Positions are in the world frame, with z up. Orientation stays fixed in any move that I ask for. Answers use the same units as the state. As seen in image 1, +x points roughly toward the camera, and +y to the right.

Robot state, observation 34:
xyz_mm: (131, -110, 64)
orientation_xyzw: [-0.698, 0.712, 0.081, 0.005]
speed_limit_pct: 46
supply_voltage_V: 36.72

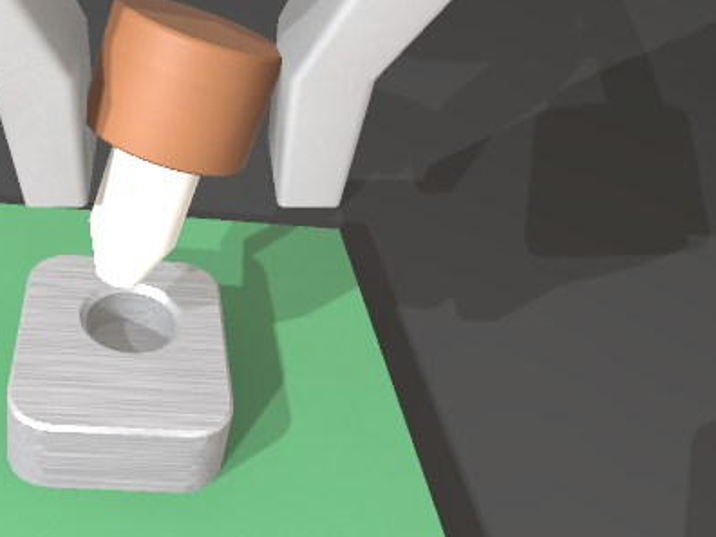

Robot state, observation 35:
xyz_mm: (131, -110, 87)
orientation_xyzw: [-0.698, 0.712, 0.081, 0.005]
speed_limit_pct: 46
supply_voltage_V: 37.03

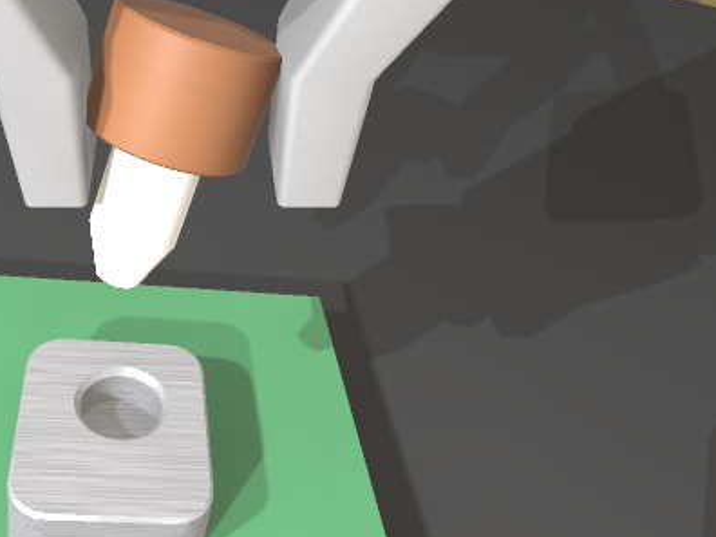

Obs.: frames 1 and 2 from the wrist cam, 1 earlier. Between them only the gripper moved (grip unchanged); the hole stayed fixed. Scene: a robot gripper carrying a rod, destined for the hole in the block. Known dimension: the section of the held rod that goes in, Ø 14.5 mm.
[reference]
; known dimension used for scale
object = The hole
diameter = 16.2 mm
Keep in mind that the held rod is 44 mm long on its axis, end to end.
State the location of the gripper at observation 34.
(131, -110, 64)
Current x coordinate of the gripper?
131 mm
